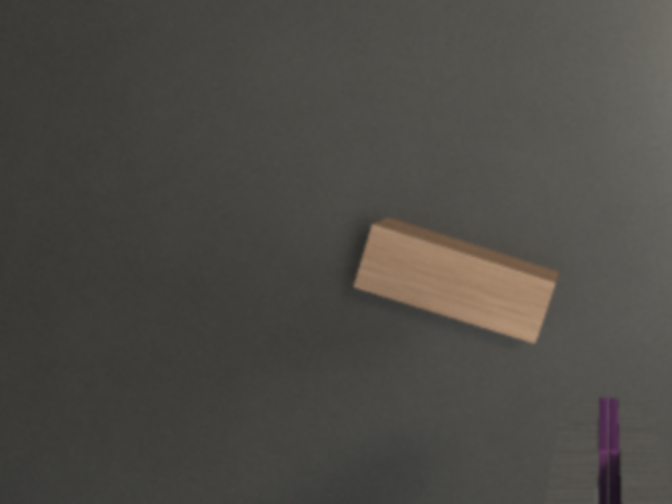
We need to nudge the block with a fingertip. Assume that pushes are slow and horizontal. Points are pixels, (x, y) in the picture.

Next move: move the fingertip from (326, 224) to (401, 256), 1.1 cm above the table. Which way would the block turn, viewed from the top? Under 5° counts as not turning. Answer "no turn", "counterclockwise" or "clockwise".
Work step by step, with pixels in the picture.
In the picture, it goes mostly right.
The center of mass is at (460, 279).
The push's line passes through the center of mass.
Pushing right, through the center of mass, slides it with almost no turn.
Answer: no turn
